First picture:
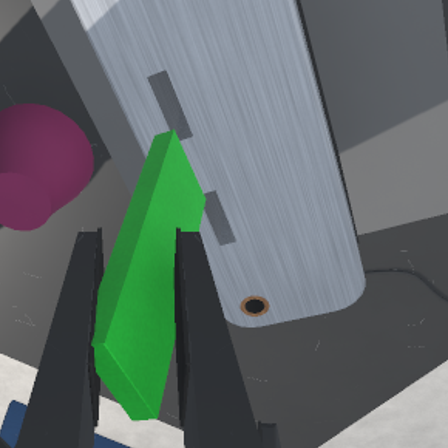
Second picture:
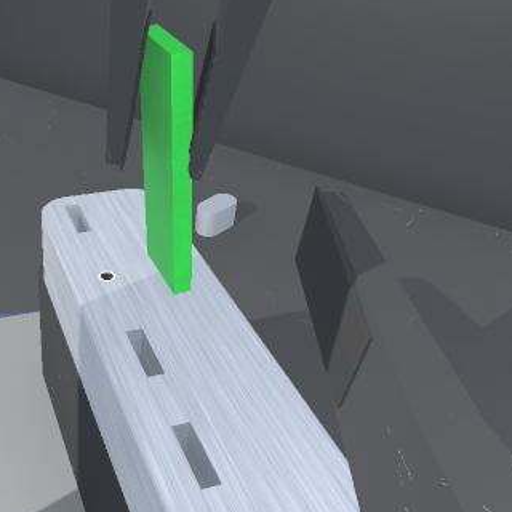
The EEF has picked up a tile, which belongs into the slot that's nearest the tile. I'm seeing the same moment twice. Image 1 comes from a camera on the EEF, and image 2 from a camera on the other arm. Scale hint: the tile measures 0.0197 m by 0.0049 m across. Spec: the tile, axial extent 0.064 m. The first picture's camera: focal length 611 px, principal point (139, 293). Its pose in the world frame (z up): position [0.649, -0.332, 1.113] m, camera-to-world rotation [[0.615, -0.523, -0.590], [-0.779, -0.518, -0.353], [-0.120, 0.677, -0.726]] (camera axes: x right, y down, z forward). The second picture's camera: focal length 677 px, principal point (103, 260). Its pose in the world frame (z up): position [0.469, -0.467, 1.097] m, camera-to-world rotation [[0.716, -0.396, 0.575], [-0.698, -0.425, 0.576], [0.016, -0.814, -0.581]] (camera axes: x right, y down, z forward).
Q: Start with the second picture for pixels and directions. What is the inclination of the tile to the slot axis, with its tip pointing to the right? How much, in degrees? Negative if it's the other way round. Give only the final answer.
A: 5
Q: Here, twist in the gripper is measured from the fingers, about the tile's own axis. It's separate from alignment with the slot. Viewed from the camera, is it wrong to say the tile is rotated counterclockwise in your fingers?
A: No
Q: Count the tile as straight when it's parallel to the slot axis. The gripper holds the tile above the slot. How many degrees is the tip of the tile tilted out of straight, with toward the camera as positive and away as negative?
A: -2°
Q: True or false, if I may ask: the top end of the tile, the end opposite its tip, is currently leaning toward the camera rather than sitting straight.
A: True
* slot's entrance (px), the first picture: (170, 107)
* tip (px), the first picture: (181, 167)
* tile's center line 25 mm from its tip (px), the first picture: (162, 235)
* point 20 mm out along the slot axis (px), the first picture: (164, 144)
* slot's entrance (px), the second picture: (144, 351)
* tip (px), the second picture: (168, 271)
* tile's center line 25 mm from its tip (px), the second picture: (166, 192)
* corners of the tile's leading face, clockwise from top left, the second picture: (147, 254), (163, 249), (191, 290), (174, 295)
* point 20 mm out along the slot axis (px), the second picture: (148, 299)
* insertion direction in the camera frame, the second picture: [-0.02, 0.81, 0.58]
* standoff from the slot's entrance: 30 mm
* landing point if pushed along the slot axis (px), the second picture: (161, 353)
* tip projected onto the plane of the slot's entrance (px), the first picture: (189, 108)
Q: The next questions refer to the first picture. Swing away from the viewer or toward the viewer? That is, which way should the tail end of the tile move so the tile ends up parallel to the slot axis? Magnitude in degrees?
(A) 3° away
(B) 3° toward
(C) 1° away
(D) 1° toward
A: B
